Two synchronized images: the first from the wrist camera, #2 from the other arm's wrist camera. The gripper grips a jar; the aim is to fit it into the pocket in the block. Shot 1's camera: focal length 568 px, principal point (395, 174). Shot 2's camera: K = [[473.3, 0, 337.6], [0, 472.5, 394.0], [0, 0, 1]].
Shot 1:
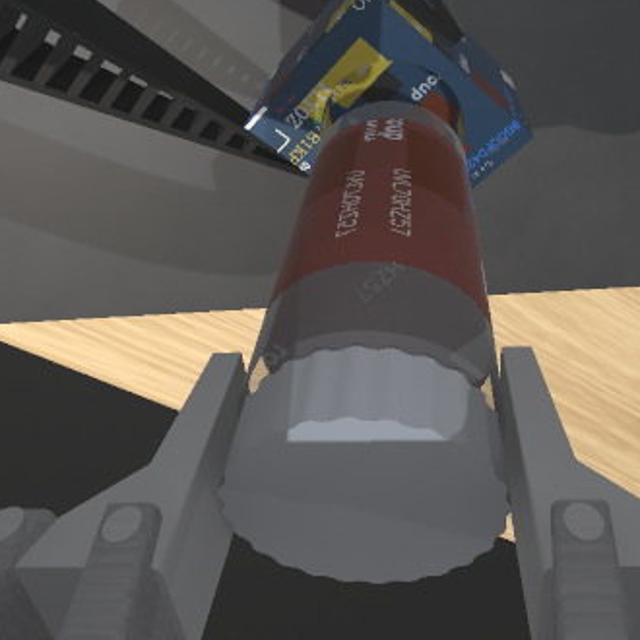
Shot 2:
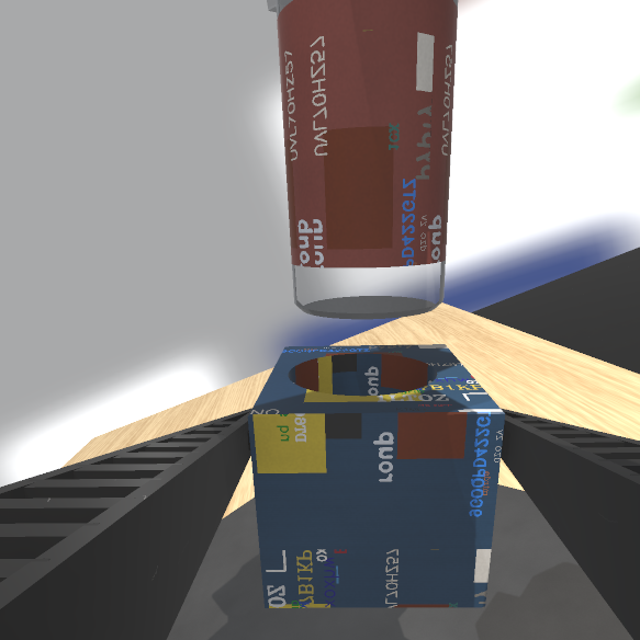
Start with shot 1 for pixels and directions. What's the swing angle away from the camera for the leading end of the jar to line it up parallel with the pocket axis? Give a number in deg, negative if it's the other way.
-1
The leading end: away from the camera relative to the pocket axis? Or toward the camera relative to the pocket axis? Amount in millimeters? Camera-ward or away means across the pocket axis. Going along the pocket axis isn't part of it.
away, 2.8 mm
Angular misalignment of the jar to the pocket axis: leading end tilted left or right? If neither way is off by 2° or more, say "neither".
neither
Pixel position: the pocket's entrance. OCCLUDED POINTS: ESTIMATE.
(392, 128)
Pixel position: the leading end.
(391, 167)
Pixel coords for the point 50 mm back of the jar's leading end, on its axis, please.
(382, 276)
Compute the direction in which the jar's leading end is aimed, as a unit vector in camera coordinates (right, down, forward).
[0.03, -0.51, 0.86]
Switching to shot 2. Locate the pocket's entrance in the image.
(362, 371)
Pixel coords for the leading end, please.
(368, 306)
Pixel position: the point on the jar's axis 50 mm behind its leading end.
(366, 122)
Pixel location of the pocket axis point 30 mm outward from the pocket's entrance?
(361, 275)
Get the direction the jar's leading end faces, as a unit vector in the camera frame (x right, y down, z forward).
[0.03, 0.94, 0.35]
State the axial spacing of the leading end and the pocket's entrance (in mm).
20.5 mm
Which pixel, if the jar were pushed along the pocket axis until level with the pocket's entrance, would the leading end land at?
(368, 369)
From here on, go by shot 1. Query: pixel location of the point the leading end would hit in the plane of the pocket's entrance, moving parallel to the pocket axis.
(393, 135)
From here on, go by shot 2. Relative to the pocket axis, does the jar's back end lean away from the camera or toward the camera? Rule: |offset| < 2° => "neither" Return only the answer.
neither
